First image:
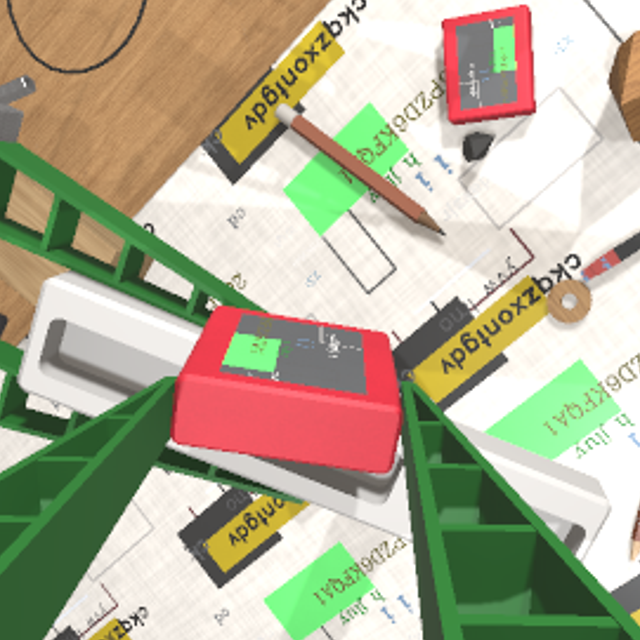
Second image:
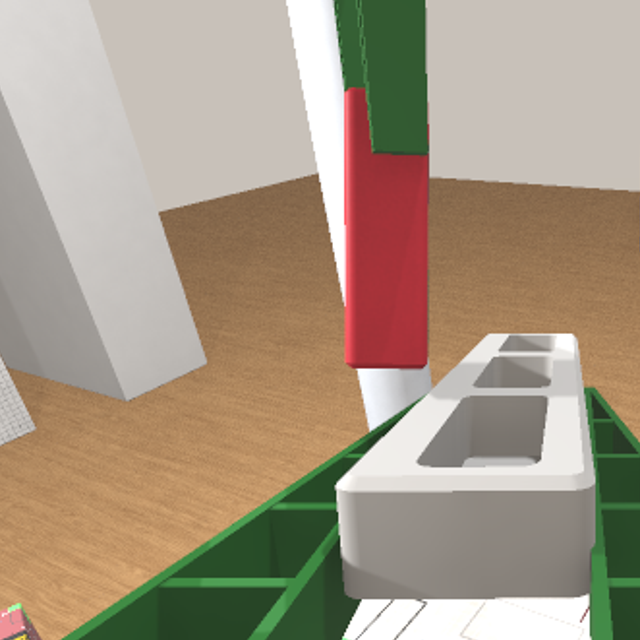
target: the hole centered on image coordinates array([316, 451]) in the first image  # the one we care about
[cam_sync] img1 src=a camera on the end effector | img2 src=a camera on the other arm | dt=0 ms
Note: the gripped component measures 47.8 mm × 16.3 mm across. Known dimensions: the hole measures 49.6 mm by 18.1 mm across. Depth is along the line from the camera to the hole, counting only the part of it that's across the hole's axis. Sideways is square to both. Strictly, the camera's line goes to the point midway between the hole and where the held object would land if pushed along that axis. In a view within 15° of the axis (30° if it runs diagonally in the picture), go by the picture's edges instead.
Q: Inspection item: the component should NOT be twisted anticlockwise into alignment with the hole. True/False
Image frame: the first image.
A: True

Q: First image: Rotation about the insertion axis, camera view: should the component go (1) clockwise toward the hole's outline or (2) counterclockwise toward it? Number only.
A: 1

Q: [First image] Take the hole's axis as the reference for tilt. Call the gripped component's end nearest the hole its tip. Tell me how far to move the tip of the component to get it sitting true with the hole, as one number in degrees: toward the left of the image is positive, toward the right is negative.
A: -7°

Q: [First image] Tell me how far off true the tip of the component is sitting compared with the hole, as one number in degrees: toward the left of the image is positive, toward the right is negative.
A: 7°

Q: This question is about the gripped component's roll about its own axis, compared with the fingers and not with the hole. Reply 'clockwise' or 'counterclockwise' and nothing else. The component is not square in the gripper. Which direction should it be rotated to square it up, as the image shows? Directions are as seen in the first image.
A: counterclockwise

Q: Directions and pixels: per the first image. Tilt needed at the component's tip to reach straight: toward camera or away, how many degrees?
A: Away, 2°

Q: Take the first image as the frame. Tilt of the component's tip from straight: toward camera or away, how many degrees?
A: Toward, 2°

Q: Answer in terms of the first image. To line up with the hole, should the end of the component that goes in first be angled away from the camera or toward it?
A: away

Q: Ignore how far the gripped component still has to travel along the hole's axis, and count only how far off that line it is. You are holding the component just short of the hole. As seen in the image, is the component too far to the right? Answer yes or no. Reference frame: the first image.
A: No

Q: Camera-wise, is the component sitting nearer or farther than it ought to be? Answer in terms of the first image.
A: nearer
